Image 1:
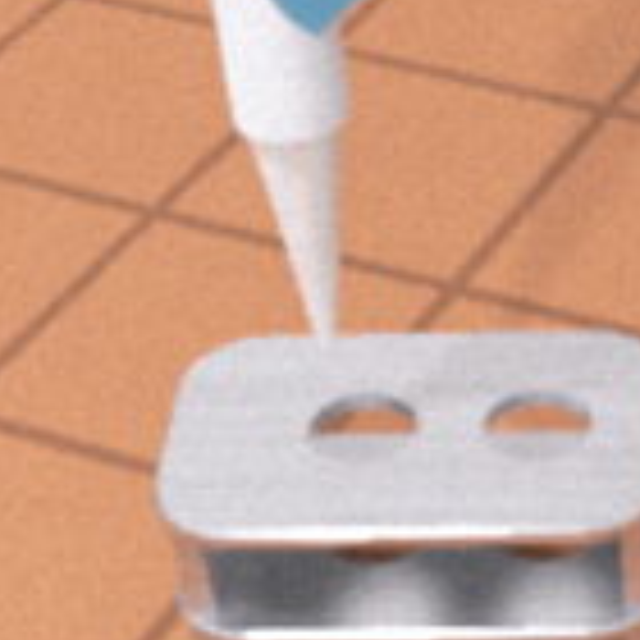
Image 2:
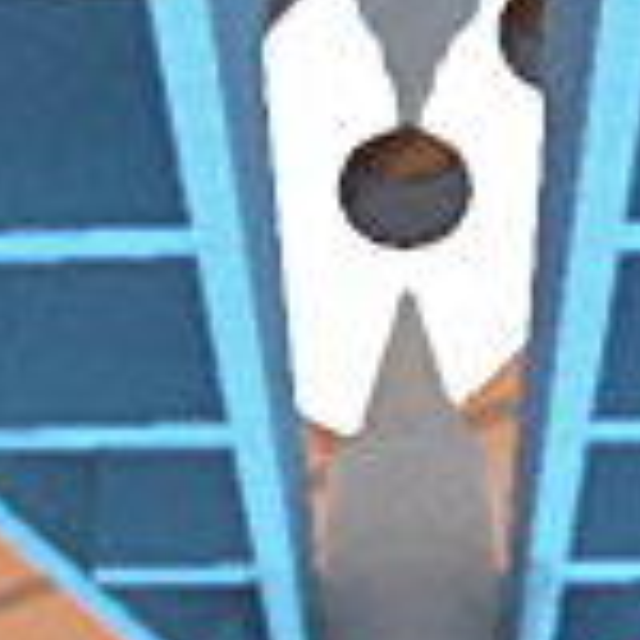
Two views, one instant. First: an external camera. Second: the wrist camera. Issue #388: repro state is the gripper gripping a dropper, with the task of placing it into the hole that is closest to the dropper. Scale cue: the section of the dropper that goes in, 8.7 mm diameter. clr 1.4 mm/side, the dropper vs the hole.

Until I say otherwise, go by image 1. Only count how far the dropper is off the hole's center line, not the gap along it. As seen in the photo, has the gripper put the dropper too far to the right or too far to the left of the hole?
It has put it too far to the left.
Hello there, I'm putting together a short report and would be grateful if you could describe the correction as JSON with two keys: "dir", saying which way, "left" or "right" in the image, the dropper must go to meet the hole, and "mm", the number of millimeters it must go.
{"dir": "right", "mm": 2}
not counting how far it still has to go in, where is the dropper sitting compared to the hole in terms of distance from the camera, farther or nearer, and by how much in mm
nearer, 1 mm
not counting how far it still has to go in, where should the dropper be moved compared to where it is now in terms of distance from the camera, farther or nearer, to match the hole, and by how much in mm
farther, 1 mm
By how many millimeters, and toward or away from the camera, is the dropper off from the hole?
1 mm toward the camera.
